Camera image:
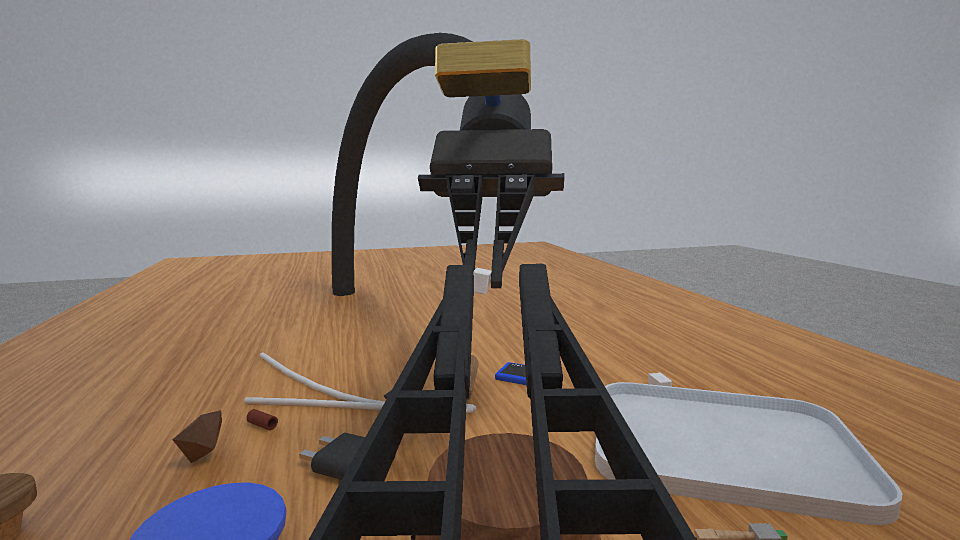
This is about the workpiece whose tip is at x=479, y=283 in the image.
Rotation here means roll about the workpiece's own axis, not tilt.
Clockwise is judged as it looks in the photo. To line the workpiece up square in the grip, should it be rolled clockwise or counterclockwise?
Counterclockwise
